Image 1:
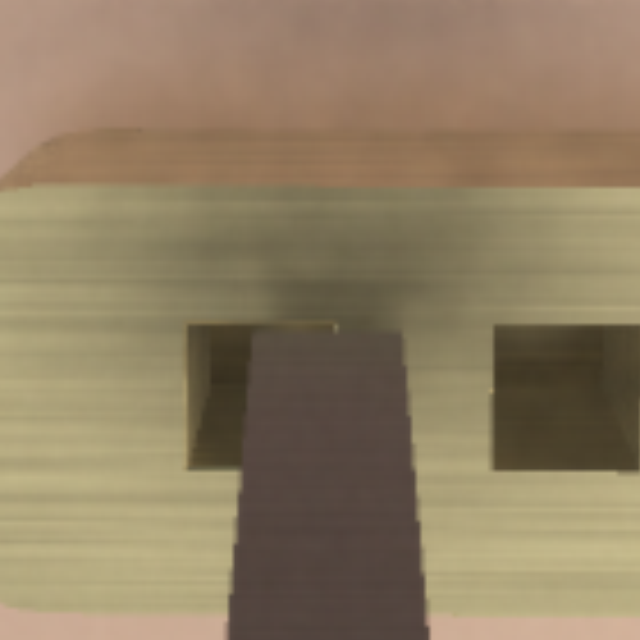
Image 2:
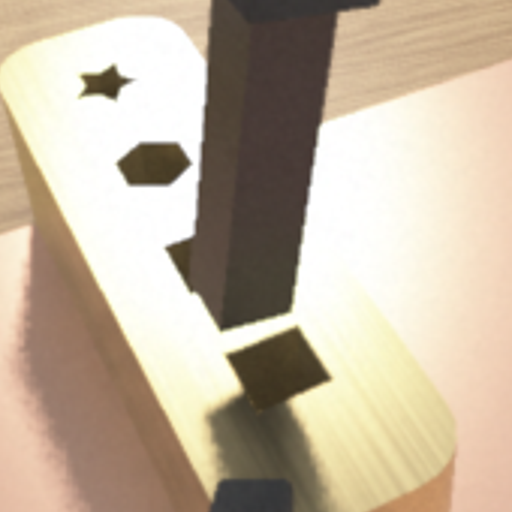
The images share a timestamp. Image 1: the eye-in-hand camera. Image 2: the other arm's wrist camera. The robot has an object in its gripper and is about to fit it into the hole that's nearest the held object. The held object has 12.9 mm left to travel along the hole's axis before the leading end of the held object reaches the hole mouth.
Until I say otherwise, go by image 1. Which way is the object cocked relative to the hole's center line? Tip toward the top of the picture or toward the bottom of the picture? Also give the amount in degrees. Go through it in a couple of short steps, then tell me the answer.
Tip at [327, 399]
30 mm back along its center line: [327, 562]
If it were straight, that would be at [322, 499]
The difference has a component of 64.4 px toward the bottom of the picture
At about 12.49 px/mm, that's 64.4 / 12.49 = 5.2 mm
Its tail end leans asin(5.2 / 30) = 10° that way, so its tip points toward the top of the picture
So: up, 10°

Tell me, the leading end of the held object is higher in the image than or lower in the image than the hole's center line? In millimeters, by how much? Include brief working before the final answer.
Tip at [327, 399], hole at [259, 397]
Gap along the axis ≈ 12.9 mm
Pushed straight in, it lands at [329, 365]
Its miss has a component of 31.9 px toward the top of the picture
Scale that way ≈ 10.0 px/mm
Offset = 31.9 / 10.0 = 3.2 mm
So: higher, 3.2 mm

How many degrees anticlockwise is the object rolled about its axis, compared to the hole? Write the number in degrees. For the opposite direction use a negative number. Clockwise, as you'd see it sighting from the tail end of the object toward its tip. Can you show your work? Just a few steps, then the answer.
Across its tip, its midline runs from [253, 399] to [401, 399]
Matched to the hole, that would run from [253, 399] to [401, 399]
So it's rolled about 0°
So: 0

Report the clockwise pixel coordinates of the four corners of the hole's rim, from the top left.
[186, 325], [332, 326], [332, 468], [187, 467]

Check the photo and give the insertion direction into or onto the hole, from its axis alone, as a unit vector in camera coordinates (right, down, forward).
[0.01, -0.15, 0.99]

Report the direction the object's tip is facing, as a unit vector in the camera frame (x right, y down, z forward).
[0.00, -0.32, 0.95]

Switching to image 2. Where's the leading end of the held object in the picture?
[240, 299]

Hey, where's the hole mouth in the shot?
[278, 366]

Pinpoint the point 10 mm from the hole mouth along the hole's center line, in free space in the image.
[275, 329]

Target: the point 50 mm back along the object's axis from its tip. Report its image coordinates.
[268, 53]

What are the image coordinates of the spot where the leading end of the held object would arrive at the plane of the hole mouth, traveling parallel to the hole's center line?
[245, 346]

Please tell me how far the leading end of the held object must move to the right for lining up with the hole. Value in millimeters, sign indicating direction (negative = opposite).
5.4
